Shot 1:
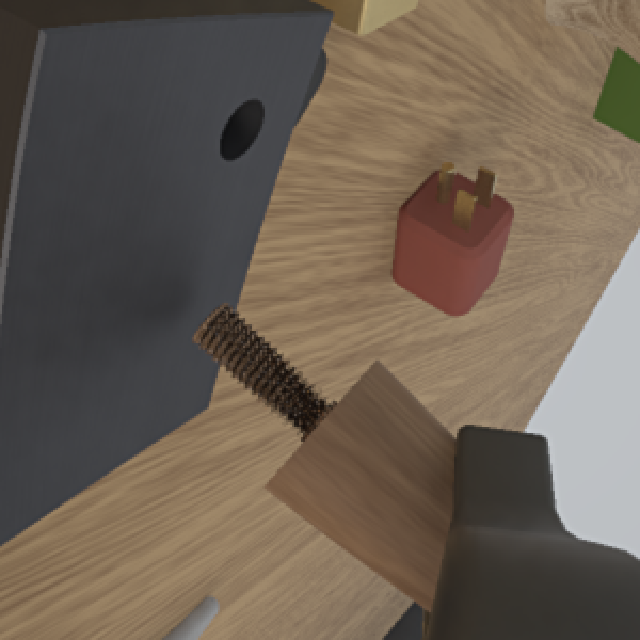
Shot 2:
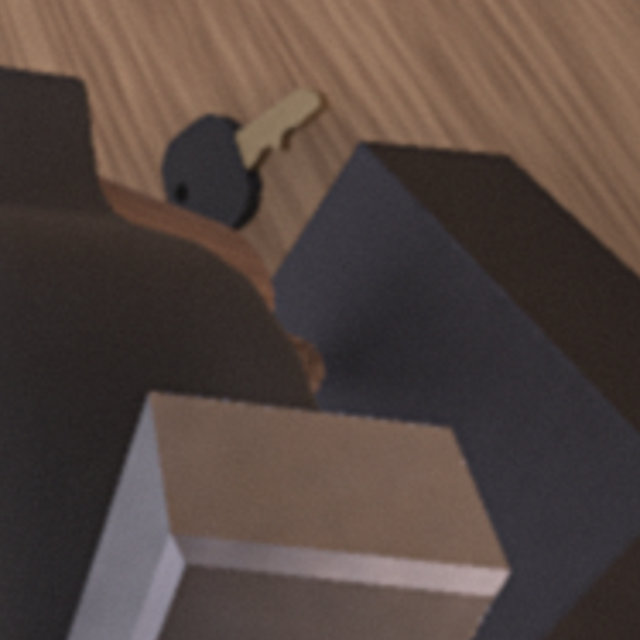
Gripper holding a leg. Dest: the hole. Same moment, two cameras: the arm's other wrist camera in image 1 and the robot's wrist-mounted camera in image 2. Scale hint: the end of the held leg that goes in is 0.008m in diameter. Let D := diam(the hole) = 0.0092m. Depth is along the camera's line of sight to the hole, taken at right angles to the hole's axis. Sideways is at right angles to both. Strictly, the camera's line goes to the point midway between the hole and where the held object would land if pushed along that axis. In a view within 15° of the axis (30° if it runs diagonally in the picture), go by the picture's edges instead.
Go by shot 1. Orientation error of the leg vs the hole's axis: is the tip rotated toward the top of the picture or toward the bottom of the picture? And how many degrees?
up, 11 deg

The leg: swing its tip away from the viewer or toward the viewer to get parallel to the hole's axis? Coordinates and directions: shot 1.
away

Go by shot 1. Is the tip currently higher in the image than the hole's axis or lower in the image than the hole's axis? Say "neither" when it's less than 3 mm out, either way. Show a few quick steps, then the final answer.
Tip at [209, 321], hole at [242, 130]
Gap along the axis ≈ 3.9 mm
Pushed straight in, it lands at [190, 308]
Its miss has a component of 178.6 px toward the bottom of the picture
Scale that way ≈ 7.15 px/mm
Offset = 178.6 / 7.15 = 25.0 mm
=> lower

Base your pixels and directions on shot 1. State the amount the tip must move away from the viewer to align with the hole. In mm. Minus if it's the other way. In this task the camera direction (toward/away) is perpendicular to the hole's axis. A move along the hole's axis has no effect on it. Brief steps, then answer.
Shot 1: tip at [209, 321], hole at [242, 130]
Shot 2: tip at [299, 371], hole at [218, 511]
Let g be the gap along the axis, d the offset away from shot 1's camera, and s the offset downward in shot 1
s ≈ 25.0 mm
In shot 1 it looks 9.2 mm out along the axis: 0.86 g + 0.5 d - 0.06 s = 9.2
In shot 2 it looks -15.0 mm across the axis (down is positive): -1.0 d - 0.01 s = -15.0
Solving: g = 3.9 mm, d = 14.8 mm
=> -14.8
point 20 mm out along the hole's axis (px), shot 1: [362, 198]
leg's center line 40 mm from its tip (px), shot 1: [411, 503]
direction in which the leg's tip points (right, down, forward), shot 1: [-0.74, -0.67, -0.08]
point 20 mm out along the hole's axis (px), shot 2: [107, 526]
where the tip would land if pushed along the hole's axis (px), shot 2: [320, 370]

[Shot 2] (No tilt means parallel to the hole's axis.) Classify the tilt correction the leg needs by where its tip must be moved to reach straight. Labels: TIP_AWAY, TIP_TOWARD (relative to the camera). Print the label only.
TIP_TOWARD

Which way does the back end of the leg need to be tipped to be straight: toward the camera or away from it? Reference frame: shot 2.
The back end needs to be tipped away from the camera.
